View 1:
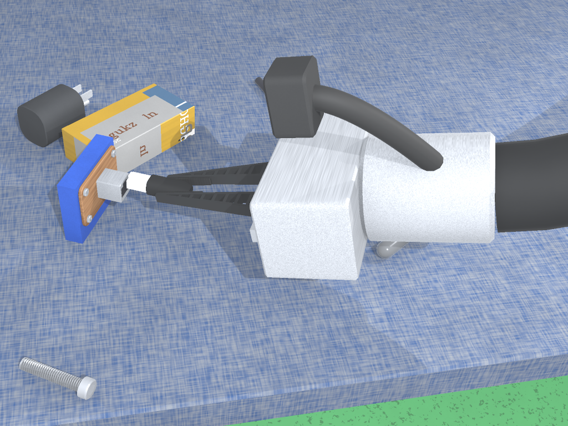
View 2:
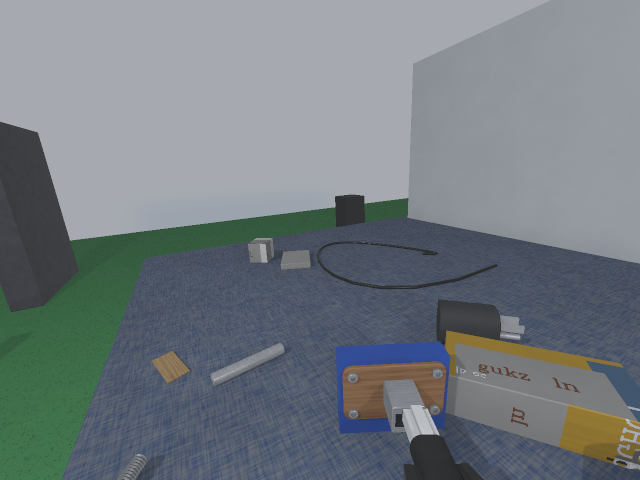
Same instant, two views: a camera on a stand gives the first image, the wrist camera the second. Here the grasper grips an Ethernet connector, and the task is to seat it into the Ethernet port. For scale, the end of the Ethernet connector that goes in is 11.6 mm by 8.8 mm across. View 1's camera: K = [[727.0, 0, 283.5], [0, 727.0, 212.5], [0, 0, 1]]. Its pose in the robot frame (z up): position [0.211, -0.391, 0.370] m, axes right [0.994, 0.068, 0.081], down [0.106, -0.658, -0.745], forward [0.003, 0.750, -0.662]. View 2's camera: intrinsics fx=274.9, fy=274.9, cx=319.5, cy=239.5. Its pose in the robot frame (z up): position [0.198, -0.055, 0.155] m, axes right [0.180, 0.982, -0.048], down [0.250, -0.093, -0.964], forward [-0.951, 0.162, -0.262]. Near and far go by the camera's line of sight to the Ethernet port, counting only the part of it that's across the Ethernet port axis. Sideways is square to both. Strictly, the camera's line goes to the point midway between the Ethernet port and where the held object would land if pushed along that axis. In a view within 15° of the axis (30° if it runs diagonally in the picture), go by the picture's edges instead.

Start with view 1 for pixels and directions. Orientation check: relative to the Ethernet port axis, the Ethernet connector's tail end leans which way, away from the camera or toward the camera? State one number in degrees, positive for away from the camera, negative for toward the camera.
0
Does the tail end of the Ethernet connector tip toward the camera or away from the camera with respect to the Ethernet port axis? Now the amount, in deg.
0 degrees
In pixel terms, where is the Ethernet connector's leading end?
(129, 179)
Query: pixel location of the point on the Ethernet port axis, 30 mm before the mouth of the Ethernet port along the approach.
(165, 196)
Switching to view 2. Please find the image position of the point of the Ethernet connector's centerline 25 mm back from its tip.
(436, 469)
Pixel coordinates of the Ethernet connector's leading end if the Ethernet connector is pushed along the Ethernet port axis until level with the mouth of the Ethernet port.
(412, 408)
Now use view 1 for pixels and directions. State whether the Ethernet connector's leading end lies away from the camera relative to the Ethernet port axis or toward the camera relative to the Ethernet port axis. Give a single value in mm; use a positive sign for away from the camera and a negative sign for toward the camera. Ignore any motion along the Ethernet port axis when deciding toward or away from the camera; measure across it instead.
-3.5
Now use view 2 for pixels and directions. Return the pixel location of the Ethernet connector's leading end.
(414, 413)
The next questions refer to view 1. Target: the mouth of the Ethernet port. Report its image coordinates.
(125, 188)
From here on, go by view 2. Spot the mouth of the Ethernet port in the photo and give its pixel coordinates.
(408, 420)
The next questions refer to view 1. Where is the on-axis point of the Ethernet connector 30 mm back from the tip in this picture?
(169, 188)
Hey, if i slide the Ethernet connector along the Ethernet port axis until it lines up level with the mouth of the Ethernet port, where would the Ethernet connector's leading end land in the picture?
(125, 178)
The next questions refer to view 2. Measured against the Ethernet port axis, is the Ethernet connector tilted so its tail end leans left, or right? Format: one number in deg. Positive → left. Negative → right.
0
